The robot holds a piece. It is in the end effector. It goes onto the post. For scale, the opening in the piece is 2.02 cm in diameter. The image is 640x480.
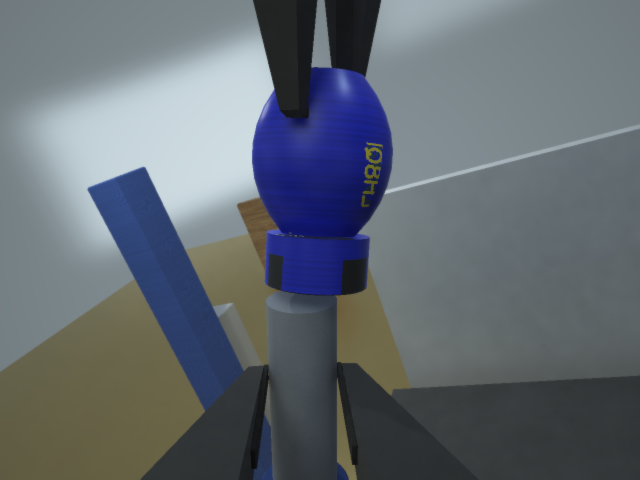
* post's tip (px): (301, 299)
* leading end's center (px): (315, 284)
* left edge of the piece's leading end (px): (264, 281)
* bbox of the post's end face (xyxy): [266, 287, 337, 313]
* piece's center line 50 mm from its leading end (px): (325, 102)
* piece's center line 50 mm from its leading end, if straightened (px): (313, 98)
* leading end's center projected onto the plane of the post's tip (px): (315, 297)
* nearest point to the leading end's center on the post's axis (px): (301, 286)
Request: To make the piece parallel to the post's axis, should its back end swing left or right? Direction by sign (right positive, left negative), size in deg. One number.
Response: -3.7
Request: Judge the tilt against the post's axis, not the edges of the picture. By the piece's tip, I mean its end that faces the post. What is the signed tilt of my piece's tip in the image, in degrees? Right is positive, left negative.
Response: -3.7°
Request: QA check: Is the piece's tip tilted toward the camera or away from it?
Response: The tip is tilted 7.4° toward the camera.
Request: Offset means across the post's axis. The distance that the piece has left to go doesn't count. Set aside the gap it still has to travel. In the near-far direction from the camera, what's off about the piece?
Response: It's too far from the camera.
